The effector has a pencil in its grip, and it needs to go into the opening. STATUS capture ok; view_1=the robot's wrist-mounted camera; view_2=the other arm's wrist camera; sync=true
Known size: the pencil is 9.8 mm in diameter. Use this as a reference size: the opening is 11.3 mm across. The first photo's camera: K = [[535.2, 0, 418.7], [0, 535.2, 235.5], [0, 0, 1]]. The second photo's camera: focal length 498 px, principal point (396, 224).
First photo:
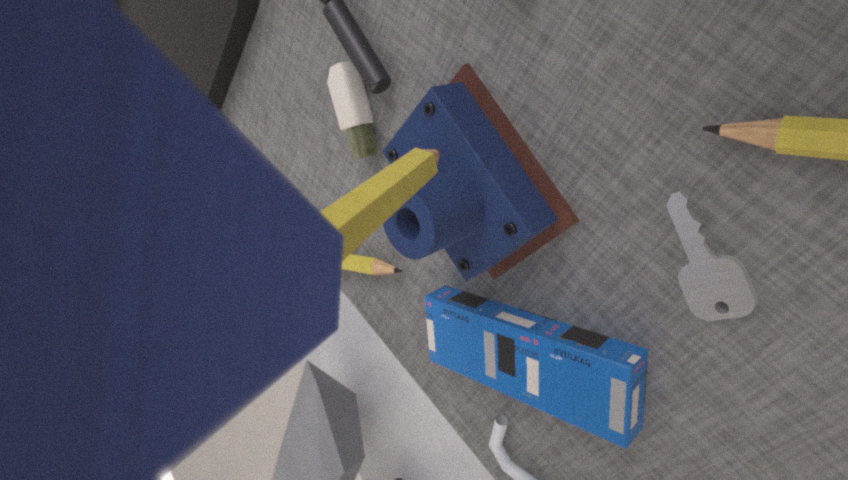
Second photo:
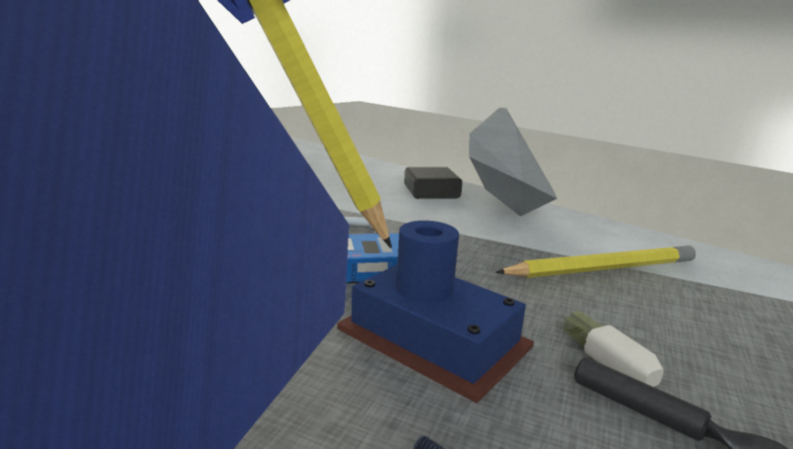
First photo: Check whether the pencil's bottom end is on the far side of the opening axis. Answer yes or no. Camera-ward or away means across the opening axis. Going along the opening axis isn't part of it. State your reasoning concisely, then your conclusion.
The first photo: leading end at (438, 151), opening at (406, 224)
The second photo: leading end at (390, 247), opening at (429, 230)
Let g be the gap along the axis, d the offset away from the first photo's camera, and s the offset downward in the first photo
s ≈ -18.4 mm
In the first photo it looks -16.5 mm out along the axis: 0.76 g + 0.65 d + 0.04 s = -16.5
In the second photo it looks -13.2 mm across the axis (right is positive): 0.81 d - 0.59 s = -13.2
Solving: g = 4.7 mm, d = -29.7 mm
Answer: No

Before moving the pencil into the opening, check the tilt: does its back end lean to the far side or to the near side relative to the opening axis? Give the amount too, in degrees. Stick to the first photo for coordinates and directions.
26 degrees to the near side

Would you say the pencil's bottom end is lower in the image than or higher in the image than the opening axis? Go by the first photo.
Higher

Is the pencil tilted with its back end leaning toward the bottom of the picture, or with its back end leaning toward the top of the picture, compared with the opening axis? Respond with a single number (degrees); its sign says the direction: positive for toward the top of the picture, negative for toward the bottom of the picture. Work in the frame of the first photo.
-9

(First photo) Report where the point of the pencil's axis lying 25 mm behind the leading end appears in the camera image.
(413, 171)

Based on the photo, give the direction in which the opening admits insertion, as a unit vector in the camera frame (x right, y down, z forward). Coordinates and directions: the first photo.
[0.69, -0.29, 0.66]

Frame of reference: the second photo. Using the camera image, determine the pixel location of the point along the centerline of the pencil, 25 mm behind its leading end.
(360, 188)

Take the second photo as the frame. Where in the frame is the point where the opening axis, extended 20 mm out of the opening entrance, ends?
(432, 184)

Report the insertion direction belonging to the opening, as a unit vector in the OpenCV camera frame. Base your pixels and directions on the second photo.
[-0.05, 0.93, 0.35]

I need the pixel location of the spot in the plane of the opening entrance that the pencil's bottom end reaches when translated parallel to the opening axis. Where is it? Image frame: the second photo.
(390, 259)

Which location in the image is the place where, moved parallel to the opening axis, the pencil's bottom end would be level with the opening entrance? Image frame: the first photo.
(449, 148)
